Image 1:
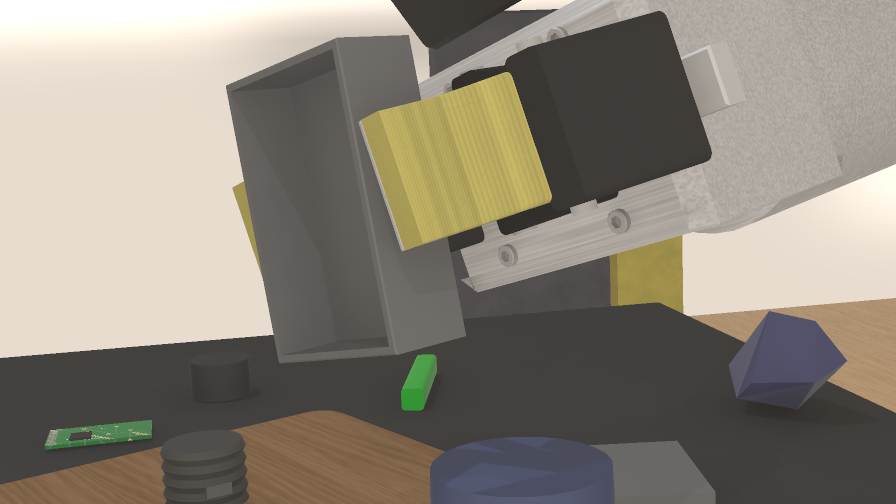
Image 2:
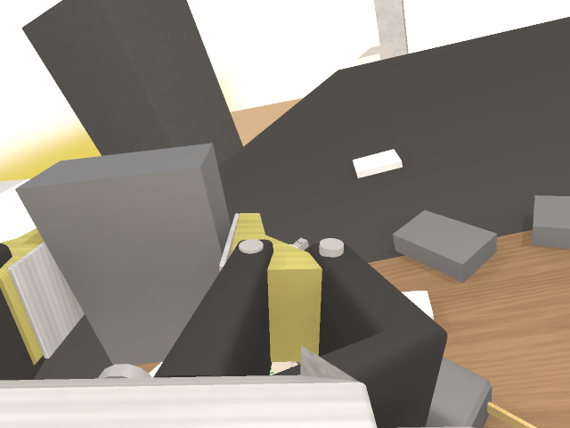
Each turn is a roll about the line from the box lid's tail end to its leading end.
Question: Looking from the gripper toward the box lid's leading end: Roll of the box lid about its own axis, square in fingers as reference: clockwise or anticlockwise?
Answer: Anticlockwise
